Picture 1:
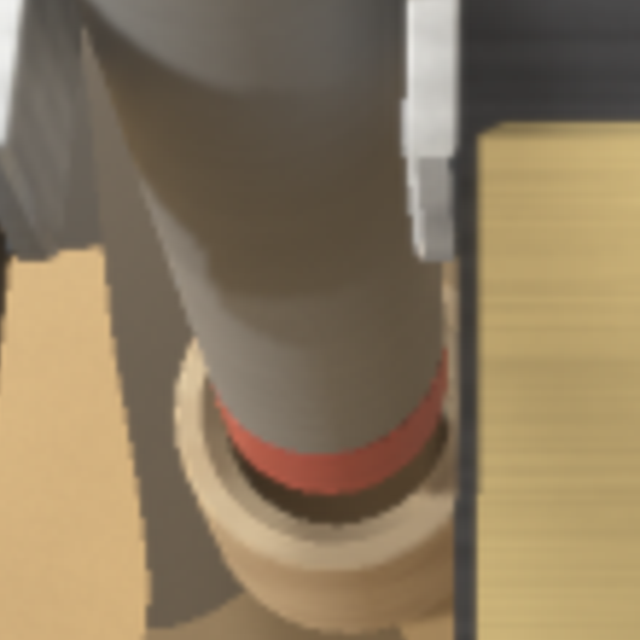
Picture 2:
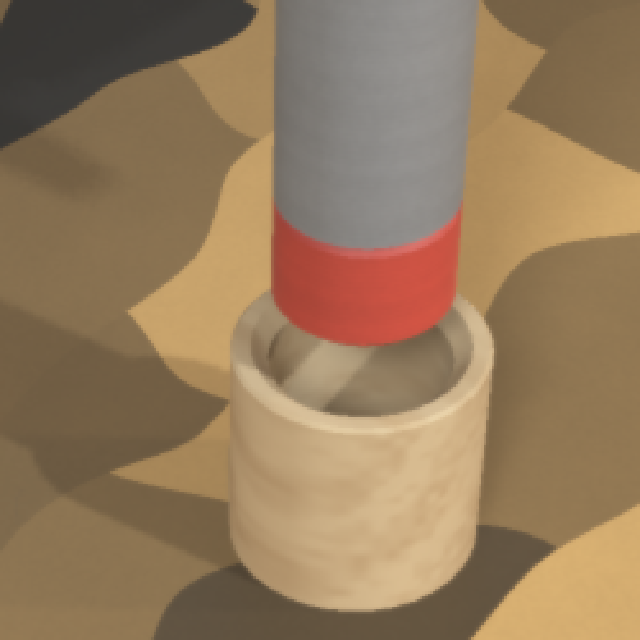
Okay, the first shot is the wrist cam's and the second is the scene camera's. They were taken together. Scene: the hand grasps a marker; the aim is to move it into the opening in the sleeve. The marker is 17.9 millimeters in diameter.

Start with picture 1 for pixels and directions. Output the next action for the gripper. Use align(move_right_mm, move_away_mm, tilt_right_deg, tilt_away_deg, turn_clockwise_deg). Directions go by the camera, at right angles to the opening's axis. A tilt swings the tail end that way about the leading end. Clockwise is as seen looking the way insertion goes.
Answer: align(-0.1, 0.0, 0, 0, 0)

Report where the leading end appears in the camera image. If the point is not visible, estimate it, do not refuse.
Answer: [334, 379]

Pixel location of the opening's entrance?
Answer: [337, 401]

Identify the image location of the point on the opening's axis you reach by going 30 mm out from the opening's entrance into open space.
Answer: [311, 282]

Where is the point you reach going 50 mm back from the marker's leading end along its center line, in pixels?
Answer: [285, 143]

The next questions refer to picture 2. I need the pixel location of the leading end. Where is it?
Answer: [363, 294]

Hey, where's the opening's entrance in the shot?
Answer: [361, 344]

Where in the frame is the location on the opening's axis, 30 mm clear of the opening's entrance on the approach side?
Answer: [374, 87]

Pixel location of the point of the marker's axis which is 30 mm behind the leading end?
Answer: [375, 27]

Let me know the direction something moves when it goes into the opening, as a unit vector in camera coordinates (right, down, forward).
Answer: [0.06, 0.66, 0.75]

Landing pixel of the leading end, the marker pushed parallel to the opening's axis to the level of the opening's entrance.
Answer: [360, 343]

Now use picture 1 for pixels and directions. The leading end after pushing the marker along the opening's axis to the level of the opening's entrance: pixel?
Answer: [338, 401]
